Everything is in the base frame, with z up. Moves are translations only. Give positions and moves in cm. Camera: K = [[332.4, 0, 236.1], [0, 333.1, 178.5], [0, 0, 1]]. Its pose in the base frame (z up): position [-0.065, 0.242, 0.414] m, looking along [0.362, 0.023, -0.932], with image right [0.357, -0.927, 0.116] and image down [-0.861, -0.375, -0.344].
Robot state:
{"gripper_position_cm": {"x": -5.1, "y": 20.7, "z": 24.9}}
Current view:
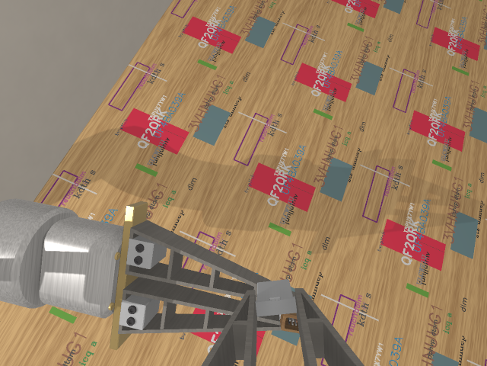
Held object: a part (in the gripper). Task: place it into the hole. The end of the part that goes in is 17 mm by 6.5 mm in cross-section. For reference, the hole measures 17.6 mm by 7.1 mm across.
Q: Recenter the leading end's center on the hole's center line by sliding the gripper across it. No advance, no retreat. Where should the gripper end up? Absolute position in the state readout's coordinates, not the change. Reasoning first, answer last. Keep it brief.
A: Now at {"x": -5.1, "y": 20.7, "z": 24.9}
Move by {"x": -1.9, "y": -2.6, "z": -1.0}
x: -5.1 - 1.9 = -7.0
y: 20.7 - 2.6 = 18.1
z: 24.9 - 1.0 = 23.9
Final answer: {"x": -7.0, "y": 18.1, "z": 23.9}
